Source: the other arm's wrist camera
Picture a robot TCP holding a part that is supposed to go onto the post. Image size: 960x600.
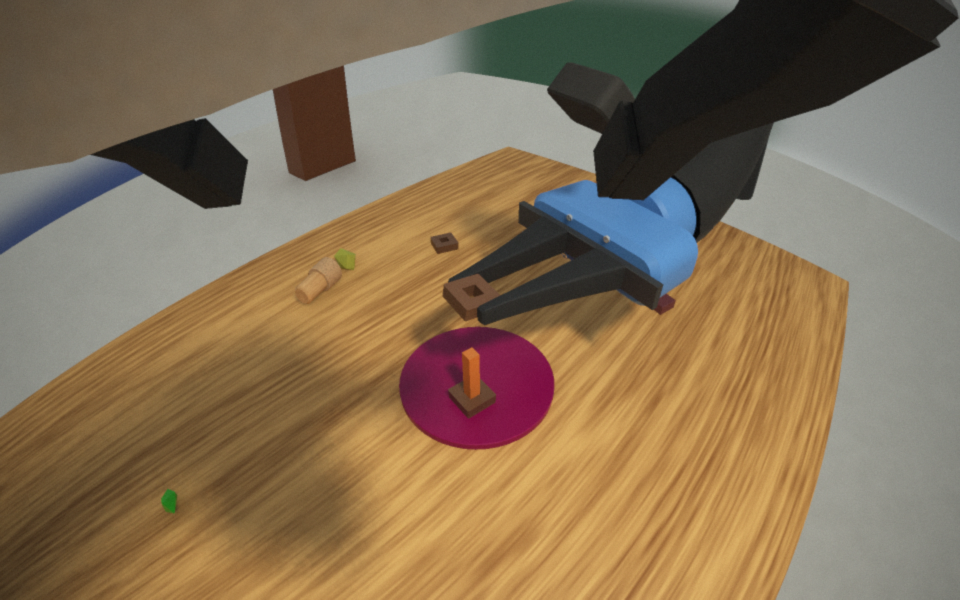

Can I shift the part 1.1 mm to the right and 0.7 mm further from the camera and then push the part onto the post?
No. That move goes the wrong way. Tilt the part's tail end 9° to the left, pivoting on its leading end. Move the part 1.1 mm to the left and 0.7 mm further from the camera. Then slide it straight on.
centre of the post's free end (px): (470, 353)
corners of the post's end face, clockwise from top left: (461, 352), (471, 347), (479, 354), (469, 360)
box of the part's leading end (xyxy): [441, 284, 500, 322]
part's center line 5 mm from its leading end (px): (472, 295)
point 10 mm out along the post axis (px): (470, 342)
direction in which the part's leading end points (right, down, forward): [-0.16, 0.76, 0.63]
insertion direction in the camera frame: [0.01, 0.78, 0.63]
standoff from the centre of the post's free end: 42.9 mm
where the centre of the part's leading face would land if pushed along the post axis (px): (472, 354)
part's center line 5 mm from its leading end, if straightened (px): (470, 295)
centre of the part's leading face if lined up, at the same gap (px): (468, 301)
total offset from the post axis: 1.3 mm
